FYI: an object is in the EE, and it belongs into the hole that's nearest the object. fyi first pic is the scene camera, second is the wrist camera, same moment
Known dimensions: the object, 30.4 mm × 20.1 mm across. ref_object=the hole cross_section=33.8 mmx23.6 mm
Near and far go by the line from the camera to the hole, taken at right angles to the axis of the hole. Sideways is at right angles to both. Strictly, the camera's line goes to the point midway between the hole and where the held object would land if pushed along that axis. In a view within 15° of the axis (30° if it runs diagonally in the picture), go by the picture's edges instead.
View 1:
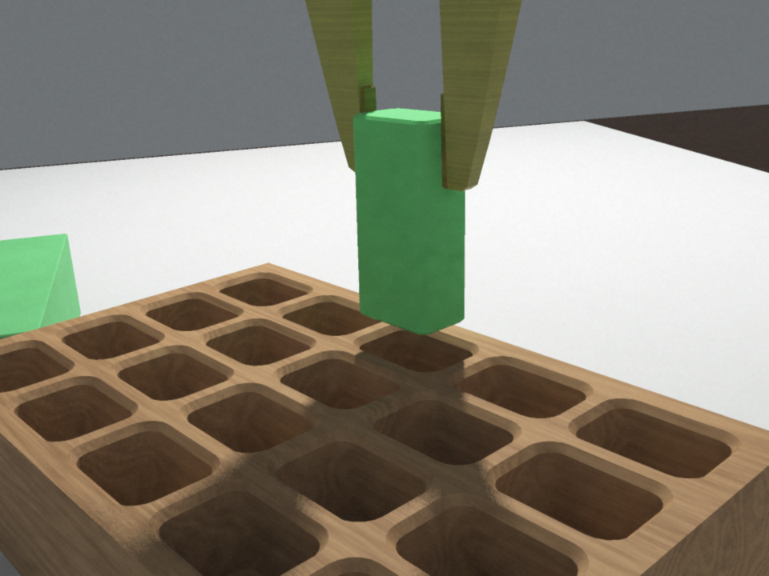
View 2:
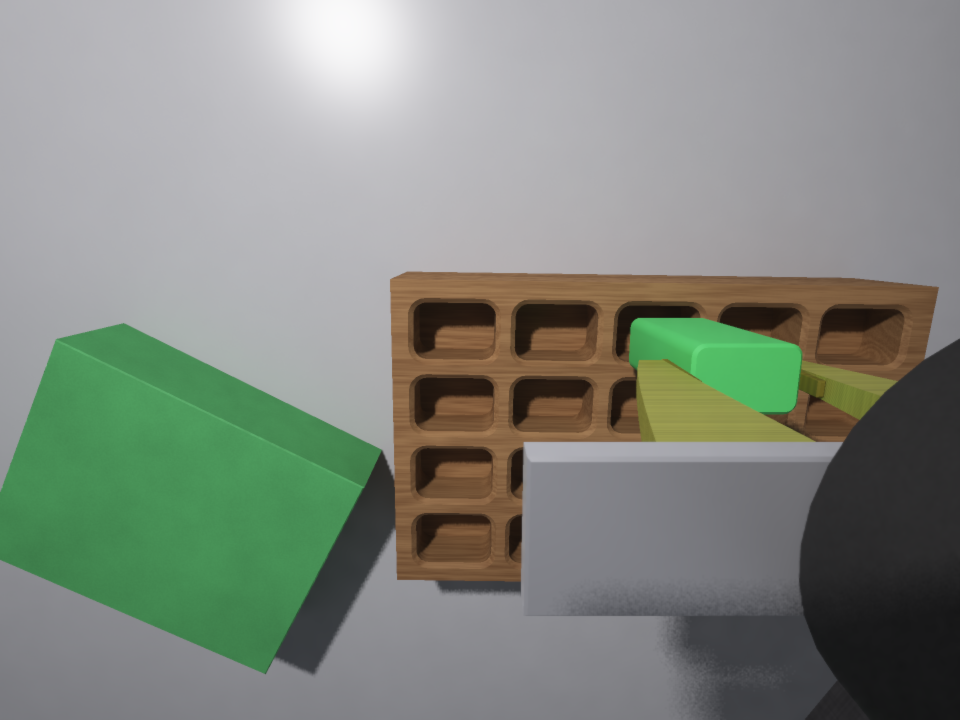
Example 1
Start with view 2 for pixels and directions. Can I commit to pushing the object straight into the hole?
Yes. It's lined up and straight, so push it straight in.
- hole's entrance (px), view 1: (415, 345)
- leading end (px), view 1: (411, 317)
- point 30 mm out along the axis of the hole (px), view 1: (412, 255)
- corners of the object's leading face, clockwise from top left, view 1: (359, 313), (400, 300), (465, 320), (423, 336)
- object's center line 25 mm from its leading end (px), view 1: (410, 239)
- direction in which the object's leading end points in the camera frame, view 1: [0.02, 0.95, 0.31]
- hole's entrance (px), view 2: (659, 335)
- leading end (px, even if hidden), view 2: (668, 343)
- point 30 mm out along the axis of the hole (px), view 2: (687, 350)
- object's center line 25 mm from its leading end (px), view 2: (693, 355)
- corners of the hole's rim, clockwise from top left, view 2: (620, 305), (703, 306), (697, 363), (615, 362)
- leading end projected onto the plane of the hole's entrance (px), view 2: (659, 338)
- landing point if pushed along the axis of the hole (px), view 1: (412, 347)
